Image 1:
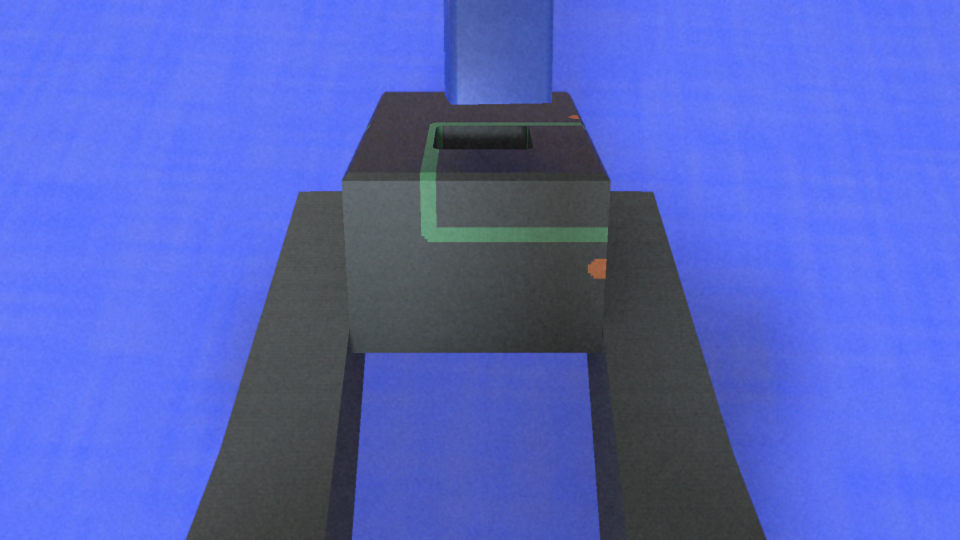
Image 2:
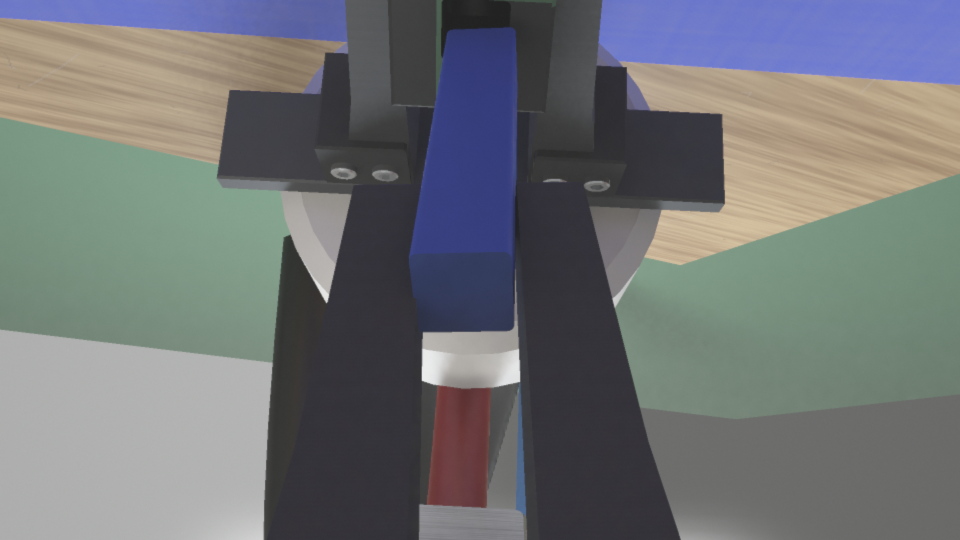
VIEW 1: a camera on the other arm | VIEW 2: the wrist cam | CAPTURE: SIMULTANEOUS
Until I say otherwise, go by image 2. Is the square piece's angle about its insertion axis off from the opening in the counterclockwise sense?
Yes.

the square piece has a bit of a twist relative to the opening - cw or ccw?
ccw

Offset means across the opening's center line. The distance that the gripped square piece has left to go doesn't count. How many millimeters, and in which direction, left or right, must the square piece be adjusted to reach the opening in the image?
1.3 mm, left

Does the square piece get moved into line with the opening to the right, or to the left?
left

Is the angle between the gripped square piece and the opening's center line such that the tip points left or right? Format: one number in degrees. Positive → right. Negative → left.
0

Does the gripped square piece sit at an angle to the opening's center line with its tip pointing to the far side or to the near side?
far side

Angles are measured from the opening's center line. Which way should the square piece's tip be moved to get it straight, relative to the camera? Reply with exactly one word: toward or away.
toward

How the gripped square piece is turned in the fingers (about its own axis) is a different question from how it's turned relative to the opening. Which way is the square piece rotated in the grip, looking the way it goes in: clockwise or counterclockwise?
counterclockwise

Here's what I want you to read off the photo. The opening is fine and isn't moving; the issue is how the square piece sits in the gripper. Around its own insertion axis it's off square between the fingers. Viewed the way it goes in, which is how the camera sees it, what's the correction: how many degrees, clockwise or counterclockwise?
3 degrees clockwise

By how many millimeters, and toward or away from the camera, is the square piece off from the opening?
2.0 mm away from the camera.

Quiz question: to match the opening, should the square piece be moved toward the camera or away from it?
Toward it

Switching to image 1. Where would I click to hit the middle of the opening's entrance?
(482, 136)

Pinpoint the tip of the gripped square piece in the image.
(496, 98)

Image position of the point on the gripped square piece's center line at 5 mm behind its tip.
(496, 43)

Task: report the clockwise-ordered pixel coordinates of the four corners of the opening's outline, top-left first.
(436, 125), (528, 125), (533, 149), (432, 149)

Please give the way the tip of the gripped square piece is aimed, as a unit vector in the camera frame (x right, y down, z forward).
[0.01, 0.96, 0.28]

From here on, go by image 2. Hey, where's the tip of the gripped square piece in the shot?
(482, 60)

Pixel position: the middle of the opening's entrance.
(475, 31)

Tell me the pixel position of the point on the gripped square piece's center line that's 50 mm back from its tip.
(463, 286)

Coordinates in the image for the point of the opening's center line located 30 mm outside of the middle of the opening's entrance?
(464, 159)

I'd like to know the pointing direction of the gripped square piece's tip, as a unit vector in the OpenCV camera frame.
[0.04, -0.59, 0.80]

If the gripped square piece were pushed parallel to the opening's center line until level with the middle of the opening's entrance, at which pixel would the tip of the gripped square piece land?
(483, 45)

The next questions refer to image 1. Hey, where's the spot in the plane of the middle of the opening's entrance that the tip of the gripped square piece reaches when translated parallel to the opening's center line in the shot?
(496, 142)
